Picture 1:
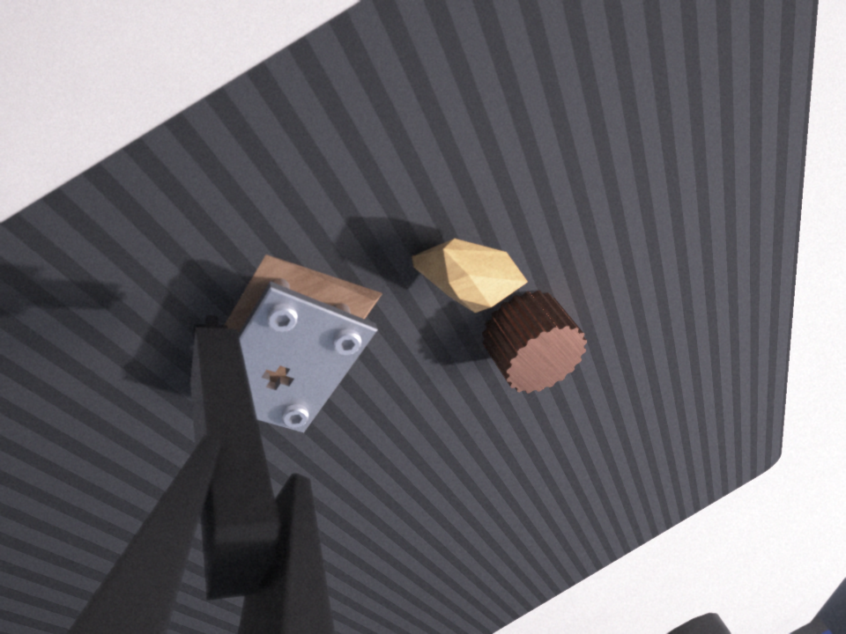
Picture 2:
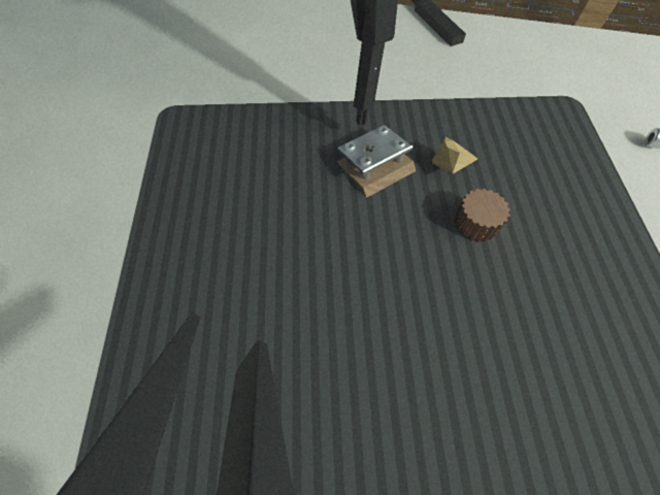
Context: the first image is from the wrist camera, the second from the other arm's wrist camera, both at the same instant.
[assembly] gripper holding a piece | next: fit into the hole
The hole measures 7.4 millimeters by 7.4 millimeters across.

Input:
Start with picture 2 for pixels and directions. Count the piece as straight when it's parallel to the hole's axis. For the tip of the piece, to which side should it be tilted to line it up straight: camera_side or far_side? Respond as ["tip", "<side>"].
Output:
["tip", "far_side"]

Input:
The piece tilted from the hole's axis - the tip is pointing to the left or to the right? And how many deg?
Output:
left, 9°

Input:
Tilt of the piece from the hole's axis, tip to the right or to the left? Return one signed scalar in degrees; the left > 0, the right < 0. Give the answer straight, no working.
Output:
9

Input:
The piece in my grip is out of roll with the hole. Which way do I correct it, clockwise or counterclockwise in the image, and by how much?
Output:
Clockwise, by 18°.

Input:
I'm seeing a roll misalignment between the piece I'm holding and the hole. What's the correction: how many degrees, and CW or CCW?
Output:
18° CW

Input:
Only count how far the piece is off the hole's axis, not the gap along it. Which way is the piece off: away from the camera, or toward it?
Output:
away

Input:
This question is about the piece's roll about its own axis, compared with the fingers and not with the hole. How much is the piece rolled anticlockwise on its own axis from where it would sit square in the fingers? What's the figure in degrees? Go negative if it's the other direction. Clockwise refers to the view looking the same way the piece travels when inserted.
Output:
20

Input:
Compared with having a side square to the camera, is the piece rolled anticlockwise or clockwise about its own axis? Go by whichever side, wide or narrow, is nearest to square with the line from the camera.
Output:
clockwise
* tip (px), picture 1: [210, 329]
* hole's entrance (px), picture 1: [278, 378]
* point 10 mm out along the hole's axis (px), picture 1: [280, 406]
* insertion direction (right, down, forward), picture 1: [-0.24, -0.58, 0.78]
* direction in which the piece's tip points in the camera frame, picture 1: [-0.34, -0.44, 0.83]
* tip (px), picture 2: [361, 122]
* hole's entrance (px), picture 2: [368, 148]
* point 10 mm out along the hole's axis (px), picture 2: [368, 135]
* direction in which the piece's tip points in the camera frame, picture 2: [-0.08, 0.67, 0.74]
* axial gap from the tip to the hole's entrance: 2.9 mm
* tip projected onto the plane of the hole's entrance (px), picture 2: [361, 126]
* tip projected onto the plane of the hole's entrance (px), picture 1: [210, 321]

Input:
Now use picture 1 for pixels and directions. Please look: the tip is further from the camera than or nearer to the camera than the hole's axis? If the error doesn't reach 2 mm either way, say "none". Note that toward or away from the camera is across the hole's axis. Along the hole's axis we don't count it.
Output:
nearer

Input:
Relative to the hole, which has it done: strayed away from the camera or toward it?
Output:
toward
